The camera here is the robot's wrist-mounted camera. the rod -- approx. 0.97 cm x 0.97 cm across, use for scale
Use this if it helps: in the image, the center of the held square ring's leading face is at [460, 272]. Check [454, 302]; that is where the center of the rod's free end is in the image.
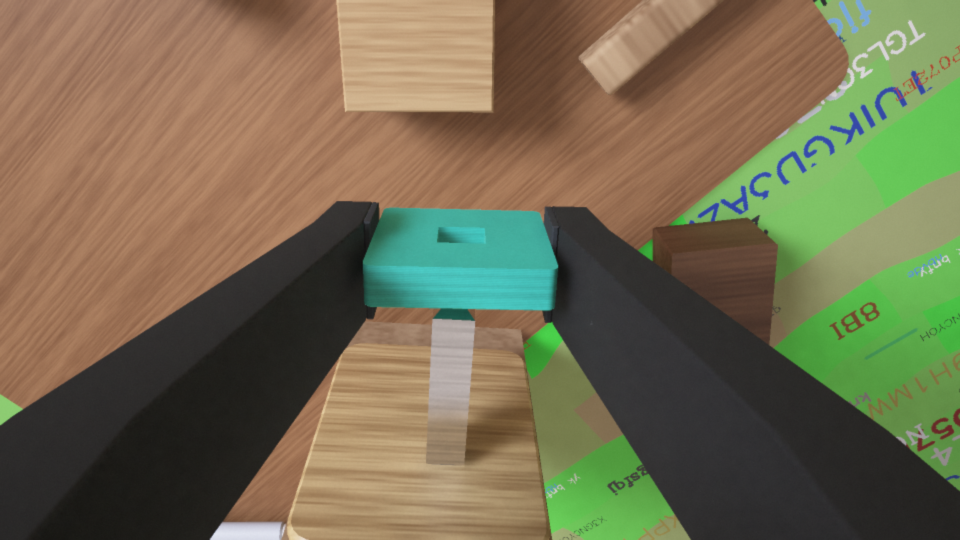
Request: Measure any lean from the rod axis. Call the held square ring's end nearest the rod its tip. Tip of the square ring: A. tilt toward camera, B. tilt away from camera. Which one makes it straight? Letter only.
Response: B

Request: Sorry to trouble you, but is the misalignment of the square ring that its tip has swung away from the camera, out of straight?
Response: No

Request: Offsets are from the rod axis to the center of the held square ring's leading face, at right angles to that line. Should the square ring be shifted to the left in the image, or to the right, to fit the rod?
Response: It should be shifted to the left.

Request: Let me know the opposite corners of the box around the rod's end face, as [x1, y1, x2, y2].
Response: [440, 295, 467, 309]

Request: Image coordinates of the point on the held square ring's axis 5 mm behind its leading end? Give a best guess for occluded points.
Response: [461, 251]

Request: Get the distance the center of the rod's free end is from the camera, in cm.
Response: 15.2 cm

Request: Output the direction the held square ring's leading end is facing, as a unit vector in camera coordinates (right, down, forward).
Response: [-0.03, 0.93, 0.37]

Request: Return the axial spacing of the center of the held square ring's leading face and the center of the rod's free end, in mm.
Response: 7.9 mm

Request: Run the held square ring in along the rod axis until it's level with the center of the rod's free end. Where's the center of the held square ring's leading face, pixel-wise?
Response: [458, 303]

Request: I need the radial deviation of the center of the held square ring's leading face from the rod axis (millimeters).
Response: 0.9 mm
